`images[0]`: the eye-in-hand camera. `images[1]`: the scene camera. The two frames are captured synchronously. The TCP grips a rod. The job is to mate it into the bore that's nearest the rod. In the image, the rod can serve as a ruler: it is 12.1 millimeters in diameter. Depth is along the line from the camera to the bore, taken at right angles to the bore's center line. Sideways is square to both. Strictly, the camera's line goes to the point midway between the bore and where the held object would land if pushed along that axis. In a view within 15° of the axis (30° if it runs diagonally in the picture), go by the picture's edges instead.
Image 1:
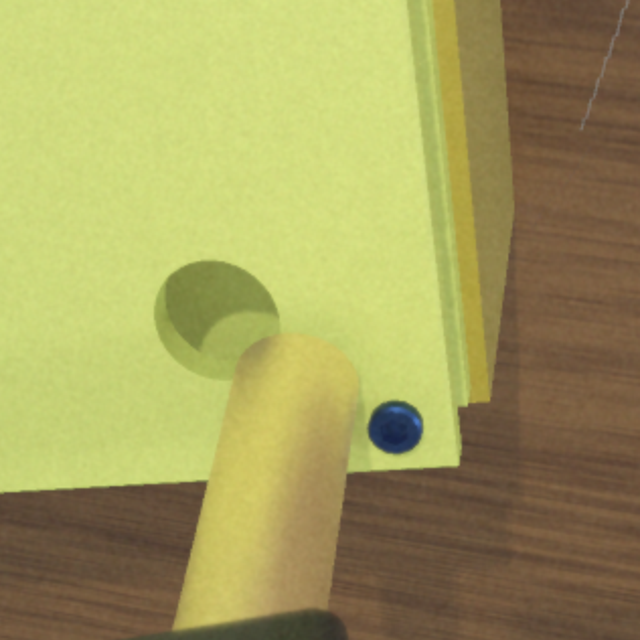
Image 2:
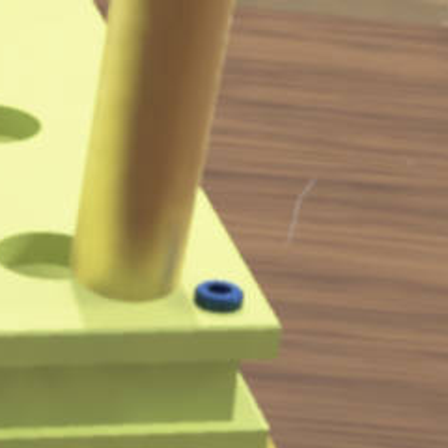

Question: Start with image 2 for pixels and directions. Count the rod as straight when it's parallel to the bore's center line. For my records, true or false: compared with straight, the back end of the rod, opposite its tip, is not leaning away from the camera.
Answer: True
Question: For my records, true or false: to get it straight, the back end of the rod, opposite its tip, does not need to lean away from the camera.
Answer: False
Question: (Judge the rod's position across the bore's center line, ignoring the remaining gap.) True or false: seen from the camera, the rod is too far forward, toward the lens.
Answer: True
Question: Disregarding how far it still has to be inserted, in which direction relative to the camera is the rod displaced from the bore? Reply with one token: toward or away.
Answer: toward
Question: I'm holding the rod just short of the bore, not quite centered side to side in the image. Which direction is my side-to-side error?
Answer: Rightward.
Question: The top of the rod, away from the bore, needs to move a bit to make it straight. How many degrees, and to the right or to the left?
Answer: 4° to the left
